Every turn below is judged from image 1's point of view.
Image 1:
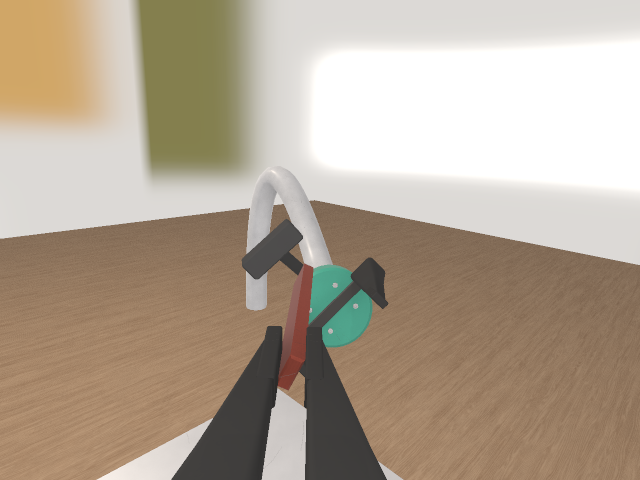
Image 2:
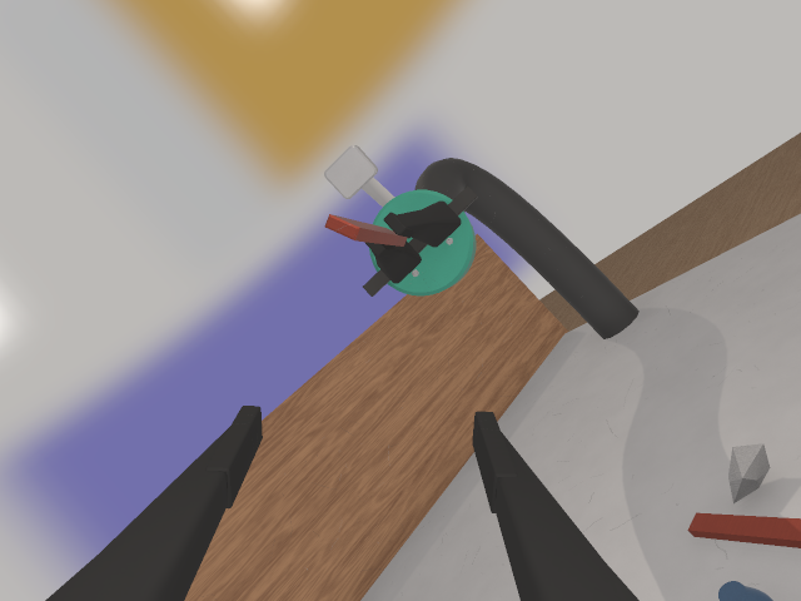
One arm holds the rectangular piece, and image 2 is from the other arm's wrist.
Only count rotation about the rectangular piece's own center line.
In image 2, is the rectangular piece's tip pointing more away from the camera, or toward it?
Toward
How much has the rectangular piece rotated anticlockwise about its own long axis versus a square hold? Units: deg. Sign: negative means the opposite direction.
-23
